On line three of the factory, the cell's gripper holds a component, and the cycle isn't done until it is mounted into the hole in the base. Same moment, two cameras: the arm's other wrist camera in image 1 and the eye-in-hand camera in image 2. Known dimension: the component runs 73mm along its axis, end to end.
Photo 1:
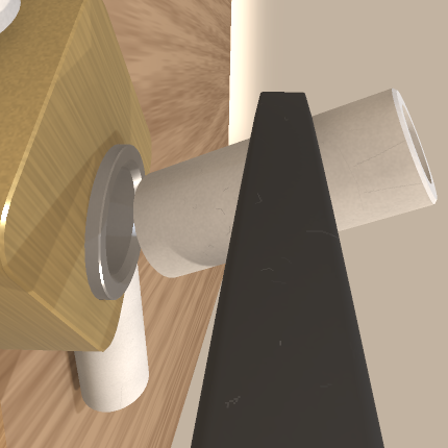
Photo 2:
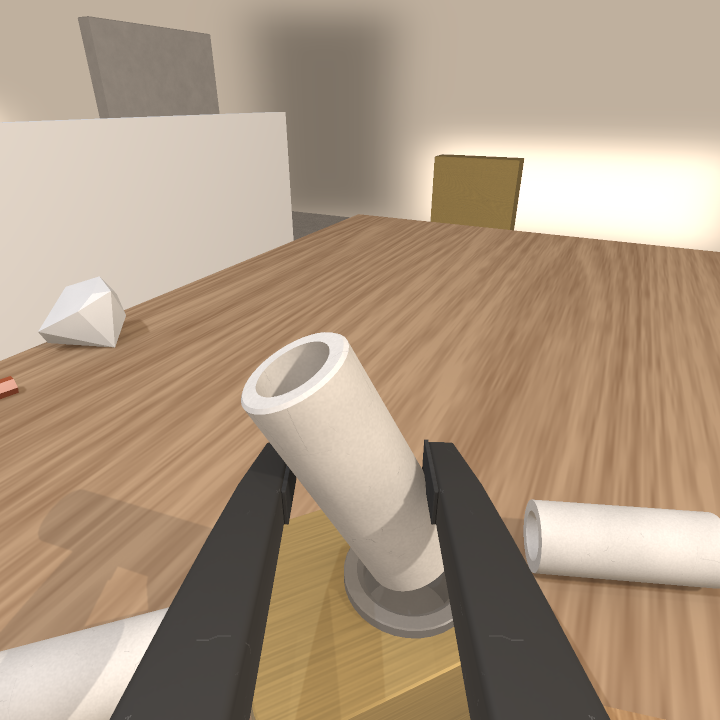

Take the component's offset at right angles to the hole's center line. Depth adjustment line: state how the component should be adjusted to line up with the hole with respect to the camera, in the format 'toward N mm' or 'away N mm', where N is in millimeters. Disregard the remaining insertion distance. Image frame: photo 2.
away 1 mm
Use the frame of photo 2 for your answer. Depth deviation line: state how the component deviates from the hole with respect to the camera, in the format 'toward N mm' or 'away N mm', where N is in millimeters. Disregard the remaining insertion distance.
toward 1 mm
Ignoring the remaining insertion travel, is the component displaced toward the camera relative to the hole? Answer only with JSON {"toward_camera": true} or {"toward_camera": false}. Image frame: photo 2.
{"toward_camera": true}
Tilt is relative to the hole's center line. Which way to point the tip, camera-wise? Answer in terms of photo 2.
Toward the camera.
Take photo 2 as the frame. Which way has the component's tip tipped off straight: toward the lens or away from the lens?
Away from the lens, by 8°.
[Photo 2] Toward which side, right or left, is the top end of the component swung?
left
